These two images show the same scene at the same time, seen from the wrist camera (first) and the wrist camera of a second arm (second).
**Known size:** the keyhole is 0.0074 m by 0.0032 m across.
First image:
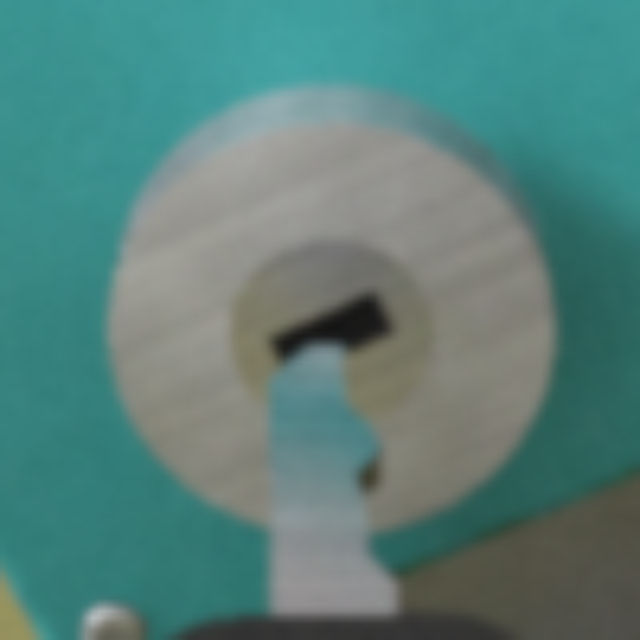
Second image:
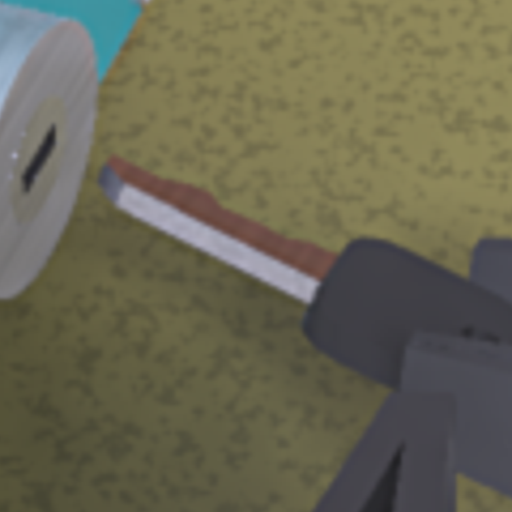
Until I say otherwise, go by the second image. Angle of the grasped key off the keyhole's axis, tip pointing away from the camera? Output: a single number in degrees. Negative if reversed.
-8
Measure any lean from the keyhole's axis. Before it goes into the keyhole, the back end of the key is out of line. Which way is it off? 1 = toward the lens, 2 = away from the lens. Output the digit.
2
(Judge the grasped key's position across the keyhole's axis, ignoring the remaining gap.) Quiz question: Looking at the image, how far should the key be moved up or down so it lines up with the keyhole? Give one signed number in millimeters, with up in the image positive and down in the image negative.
-1 mm
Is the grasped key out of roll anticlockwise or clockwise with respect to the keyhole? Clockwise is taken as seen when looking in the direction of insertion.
Clockwise
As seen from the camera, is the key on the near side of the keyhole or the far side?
near
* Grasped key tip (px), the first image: (324, 363)
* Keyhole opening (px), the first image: (331, 335)
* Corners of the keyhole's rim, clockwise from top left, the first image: (266, 337), (374, 288), (397, 332), (289, 380)
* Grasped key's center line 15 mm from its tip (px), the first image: (332, 530)
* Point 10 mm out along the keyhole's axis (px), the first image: (330, 399)
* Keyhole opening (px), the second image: (39, 159)
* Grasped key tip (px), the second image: (104, 168)
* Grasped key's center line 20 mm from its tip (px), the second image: (292, 262)
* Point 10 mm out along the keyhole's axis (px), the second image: (136, 183)
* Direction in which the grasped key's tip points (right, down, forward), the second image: [-0.90, -0.44, 0.05]
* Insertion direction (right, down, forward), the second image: [-0.96, -0.22, 0.16]
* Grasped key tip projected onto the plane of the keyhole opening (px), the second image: (38, 151)
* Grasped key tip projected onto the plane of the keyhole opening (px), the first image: (325, 320)
